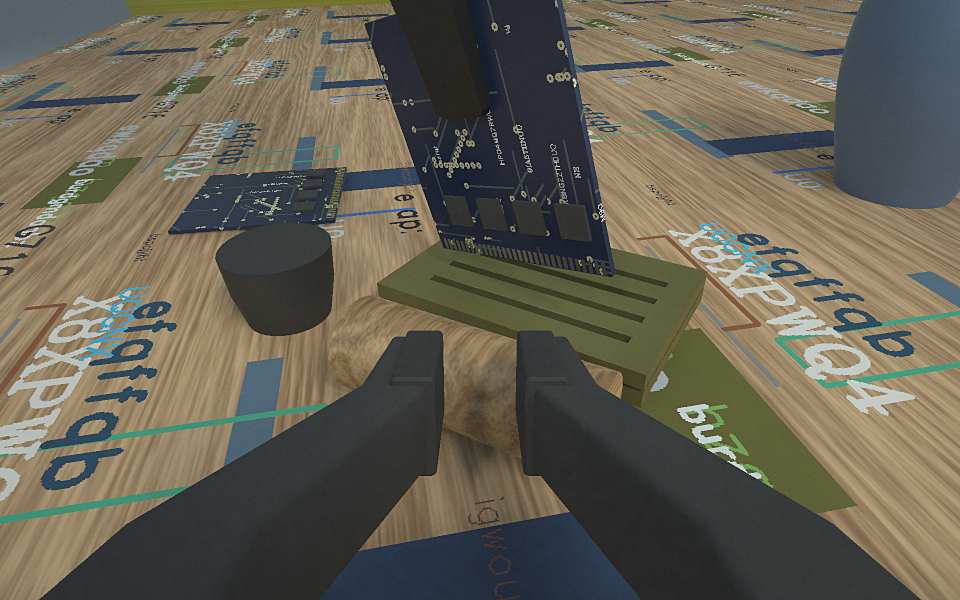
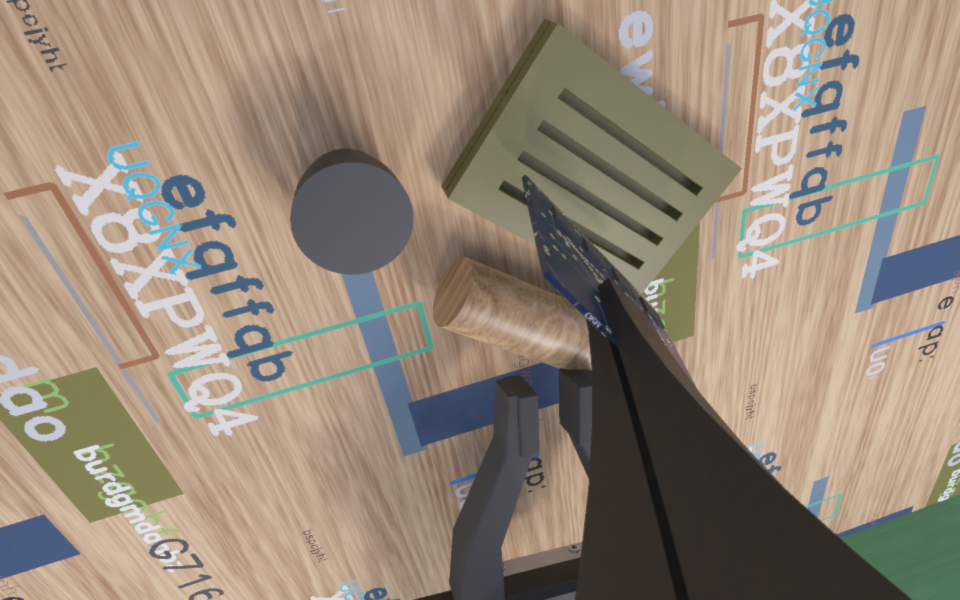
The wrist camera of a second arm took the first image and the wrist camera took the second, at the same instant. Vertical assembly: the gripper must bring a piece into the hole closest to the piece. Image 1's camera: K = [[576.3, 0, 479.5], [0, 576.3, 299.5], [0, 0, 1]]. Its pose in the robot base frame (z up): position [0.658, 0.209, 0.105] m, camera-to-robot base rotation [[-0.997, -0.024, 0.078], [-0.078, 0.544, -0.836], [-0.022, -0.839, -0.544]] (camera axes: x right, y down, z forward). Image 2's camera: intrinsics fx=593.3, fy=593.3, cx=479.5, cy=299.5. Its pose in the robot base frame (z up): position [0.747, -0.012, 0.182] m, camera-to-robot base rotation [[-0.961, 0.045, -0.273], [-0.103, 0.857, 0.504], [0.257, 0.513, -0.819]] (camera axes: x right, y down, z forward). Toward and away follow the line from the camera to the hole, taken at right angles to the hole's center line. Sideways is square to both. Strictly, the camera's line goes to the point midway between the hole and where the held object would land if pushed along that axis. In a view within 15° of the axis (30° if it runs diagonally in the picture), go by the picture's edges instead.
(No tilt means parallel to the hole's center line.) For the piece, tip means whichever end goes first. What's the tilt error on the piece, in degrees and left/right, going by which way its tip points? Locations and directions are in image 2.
8° right
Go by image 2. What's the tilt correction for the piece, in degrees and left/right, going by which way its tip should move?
8° left
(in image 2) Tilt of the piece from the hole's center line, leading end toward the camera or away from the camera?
away
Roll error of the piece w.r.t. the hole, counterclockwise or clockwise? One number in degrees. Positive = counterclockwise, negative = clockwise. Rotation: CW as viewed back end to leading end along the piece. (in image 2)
-12
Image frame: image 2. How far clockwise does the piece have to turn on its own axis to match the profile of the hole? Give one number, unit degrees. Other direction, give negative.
-12
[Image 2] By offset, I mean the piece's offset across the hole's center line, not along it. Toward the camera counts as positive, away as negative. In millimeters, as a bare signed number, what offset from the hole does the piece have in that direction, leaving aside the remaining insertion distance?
2
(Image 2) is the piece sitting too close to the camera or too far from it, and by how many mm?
too close to the camera, 2 mm
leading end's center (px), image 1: (517,259)
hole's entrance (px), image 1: (521,305)
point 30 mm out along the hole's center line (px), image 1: (523,211)
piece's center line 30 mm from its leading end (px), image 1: (488,159)
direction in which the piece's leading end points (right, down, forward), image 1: [0.28, 0.84, 0.47]
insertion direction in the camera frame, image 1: [0.02, 0.84, 0.54]
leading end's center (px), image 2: (591,245)
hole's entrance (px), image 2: (576,228)
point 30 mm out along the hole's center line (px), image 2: (615,269)
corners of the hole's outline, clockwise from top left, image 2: (504,180), (644,262), (638,269), (498,189)
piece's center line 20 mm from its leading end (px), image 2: (602,272)
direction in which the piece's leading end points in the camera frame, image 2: [0.00, -0.47, 0.88]
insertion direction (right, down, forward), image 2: [-0.26, -0.51, 0.82]
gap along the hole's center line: 0.015 m
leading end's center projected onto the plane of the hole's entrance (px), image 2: (573,226)
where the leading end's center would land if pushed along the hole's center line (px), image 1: (517,303)
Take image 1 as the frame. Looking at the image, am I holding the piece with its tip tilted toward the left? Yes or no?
No
